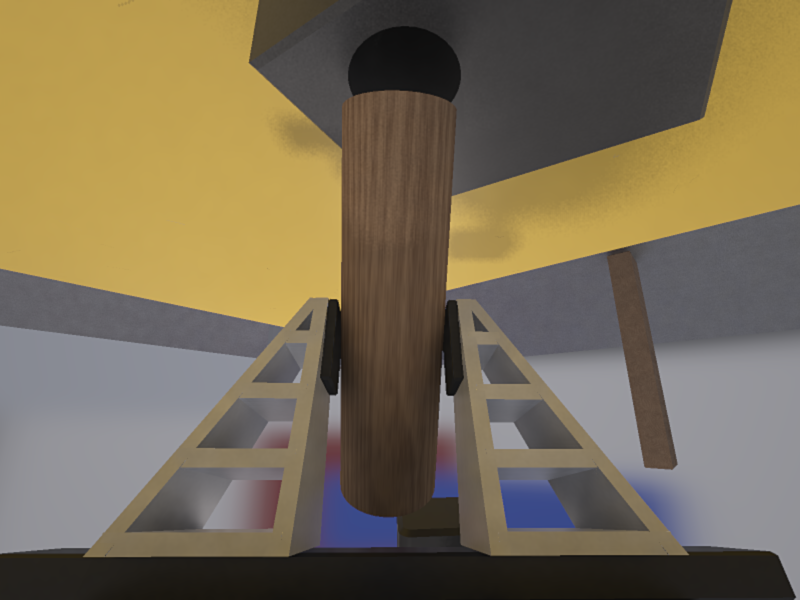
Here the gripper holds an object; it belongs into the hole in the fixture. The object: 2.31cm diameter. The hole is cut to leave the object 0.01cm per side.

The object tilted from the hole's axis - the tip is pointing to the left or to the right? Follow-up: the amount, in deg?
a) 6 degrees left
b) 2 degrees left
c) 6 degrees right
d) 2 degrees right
d
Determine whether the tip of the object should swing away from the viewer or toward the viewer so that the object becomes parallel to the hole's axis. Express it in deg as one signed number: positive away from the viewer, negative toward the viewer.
28
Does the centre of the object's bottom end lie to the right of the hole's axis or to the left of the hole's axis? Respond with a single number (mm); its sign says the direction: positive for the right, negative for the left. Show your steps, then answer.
Tip at (399, 111), hole at (404, 82)
Gap along the axis ≈ 7.1 mm
Pushed straight in, it lands at (399, 84)
Its miss has a component of 4.8 px to the left
Scale that way ≈ 4.8 px/mm
Offset = 4.8 / 4.8 = 1.0 mm
Final answer: -1.0
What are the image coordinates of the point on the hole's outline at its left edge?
(348, 82)
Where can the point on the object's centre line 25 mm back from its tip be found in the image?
(395, 236)
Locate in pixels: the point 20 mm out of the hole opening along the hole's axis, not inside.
(404, 163)
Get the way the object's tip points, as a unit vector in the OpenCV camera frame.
[0.03, -0.98, -0.19]
